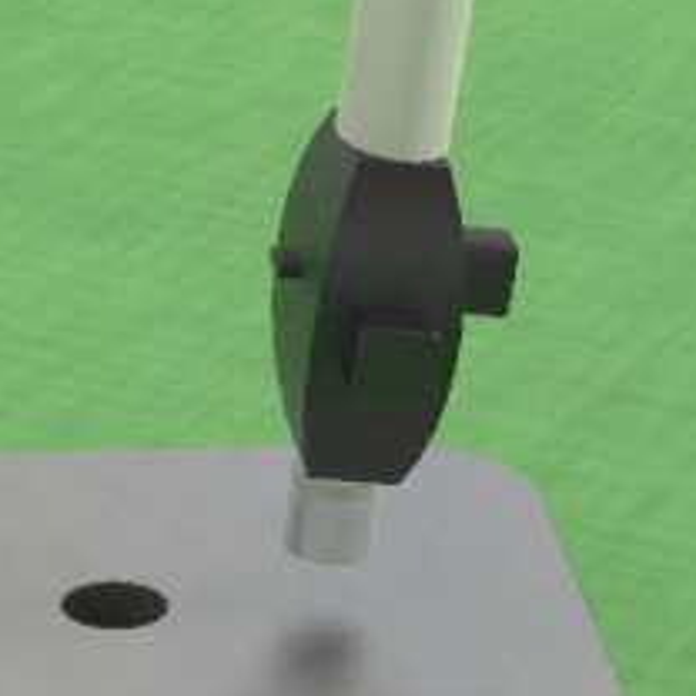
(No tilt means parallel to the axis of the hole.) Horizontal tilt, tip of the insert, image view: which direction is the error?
Left
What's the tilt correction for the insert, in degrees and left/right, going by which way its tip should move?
6.6° right
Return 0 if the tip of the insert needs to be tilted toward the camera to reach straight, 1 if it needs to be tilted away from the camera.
1
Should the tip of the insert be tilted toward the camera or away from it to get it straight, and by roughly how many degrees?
Away from the camera, 3.1°
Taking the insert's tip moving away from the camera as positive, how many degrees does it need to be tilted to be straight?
3.1°
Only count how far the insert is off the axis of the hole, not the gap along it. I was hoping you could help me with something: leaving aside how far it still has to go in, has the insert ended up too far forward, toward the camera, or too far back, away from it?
back
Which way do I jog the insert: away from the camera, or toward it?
toward
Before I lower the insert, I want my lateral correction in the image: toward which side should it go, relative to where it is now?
The left.
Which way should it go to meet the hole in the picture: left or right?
Left
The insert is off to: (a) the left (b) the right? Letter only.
b
